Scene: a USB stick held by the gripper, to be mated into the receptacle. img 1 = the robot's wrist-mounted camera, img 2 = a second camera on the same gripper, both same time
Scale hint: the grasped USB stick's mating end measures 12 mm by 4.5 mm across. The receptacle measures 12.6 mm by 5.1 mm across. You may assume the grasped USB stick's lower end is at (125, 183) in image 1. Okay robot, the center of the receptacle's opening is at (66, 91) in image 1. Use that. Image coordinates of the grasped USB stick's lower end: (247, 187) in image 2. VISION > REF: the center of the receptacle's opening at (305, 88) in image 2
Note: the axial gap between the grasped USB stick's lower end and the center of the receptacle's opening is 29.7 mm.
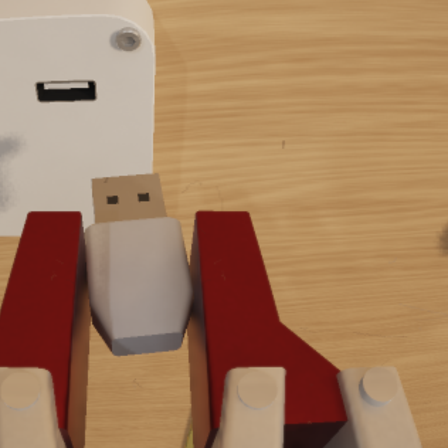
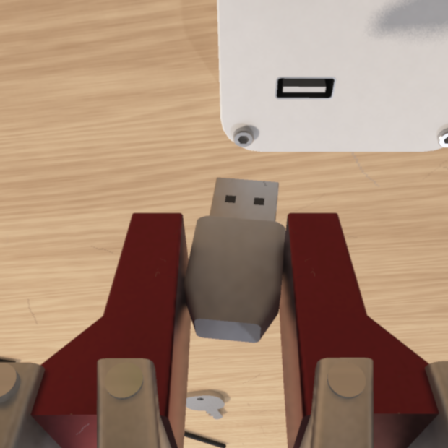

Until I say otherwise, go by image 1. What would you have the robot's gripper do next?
Swing the USB stick's rear end 7° left, pivoting on its tip. Move the USB stick 13.1 mm left and 2.7 mm to the far side. Then slide it straight in.
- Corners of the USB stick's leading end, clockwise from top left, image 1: (90, 177), (158, 171), (158, 189), (92, 194)
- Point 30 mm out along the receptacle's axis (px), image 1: (51, 189)
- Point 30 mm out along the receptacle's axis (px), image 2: (317, 184)
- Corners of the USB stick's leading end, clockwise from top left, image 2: (216, 176), (279, 181), (277, 198), (217, 193)
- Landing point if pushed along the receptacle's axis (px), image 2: (245, 92)
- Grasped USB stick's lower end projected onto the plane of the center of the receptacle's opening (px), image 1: (127, 86)
